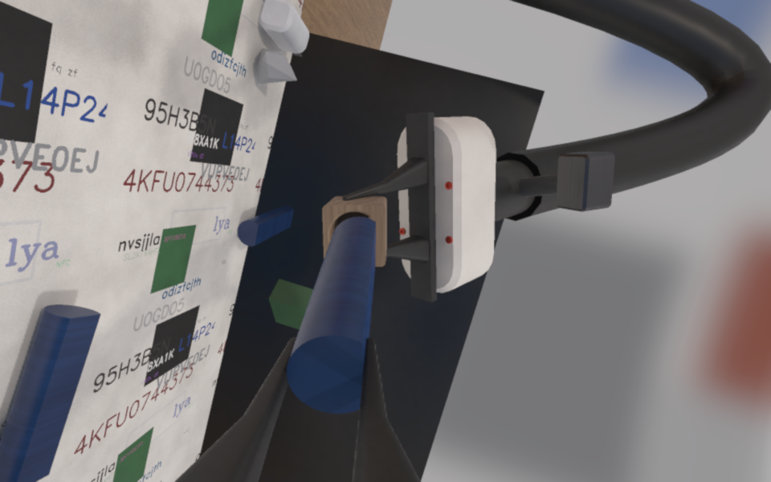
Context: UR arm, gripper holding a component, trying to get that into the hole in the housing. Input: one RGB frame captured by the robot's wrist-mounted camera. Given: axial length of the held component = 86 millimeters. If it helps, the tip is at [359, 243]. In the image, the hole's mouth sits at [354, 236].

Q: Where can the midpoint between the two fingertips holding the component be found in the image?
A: [333, 342]
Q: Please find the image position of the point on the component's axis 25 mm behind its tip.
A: [354, 268]
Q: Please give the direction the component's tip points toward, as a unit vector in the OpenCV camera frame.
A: [0.02, -0.38, 0.92]
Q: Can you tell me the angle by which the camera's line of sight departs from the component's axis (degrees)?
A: 23
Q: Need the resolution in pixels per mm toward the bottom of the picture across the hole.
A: 2.0
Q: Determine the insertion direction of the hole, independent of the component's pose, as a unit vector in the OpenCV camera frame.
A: [0.02, -0.22, 0.98]
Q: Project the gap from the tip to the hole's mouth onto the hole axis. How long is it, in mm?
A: Unclear when looking along the axis: about 10 to 33 mm. A side view would help.
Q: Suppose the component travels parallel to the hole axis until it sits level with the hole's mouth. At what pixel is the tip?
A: [364, 230]
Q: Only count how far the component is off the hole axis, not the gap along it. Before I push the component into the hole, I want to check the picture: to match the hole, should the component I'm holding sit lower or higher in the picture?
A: lower
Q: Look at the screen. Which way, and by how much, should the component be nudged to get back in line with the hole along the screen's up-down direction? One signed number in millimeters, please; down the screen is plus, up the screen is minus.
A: +3.1 mm
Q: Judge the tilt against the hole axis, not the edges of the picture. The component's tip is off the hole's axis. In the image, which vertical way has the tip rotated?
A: Up
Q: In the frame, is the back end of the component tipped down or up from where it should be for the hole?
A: down
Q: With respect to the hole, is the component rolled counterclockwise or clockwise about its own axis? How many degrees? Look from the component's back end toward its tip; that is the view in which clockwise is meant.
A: 1° clockwise
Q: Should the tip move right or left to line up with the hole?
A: Left
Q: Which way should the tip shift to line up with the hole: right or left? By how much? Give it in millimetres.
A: 4.9 mm left
